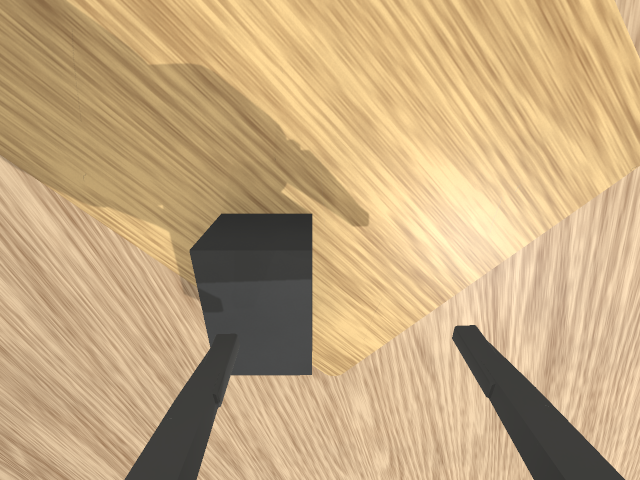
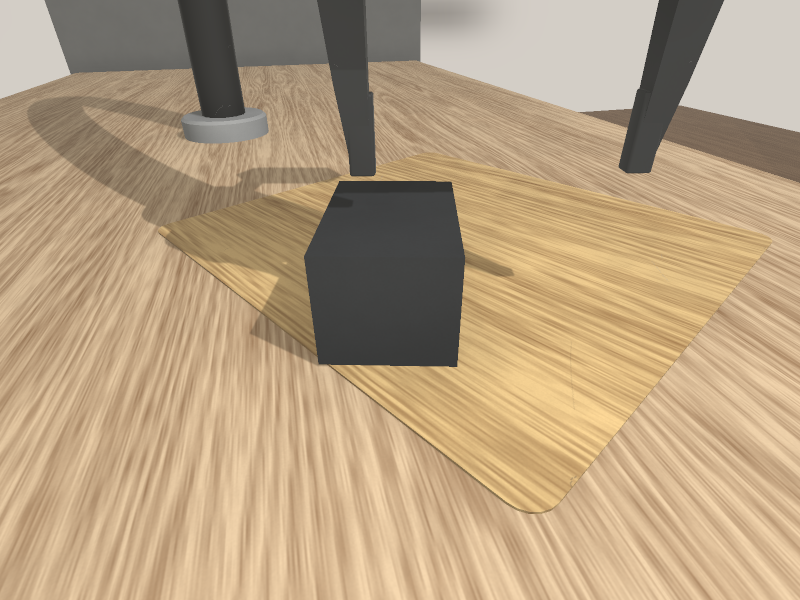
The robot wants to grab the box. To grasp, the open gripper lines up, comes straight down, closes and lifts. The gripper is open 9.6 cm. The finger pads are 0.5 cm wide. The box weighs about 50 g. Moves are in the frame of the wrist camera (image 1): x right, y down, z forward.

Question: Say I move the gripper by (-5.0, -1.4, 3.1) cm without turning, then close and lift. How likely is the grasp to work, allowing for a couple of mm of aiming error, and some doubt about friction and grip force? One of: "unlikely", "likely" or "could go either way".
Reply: likely

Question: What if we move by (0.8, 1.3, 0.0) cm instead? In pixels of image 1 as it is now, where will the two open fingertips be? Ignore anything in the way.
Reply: (257, 368) and (471, 360)

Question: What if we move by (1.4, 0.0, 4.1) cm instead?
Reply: (282, 315) and (443, 309)

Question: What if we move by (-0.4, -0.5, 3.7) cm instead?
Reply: (250, 308) and (415, 302)

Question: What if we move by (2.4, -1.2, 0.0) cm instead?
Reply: (293, 314) and (507, 306)
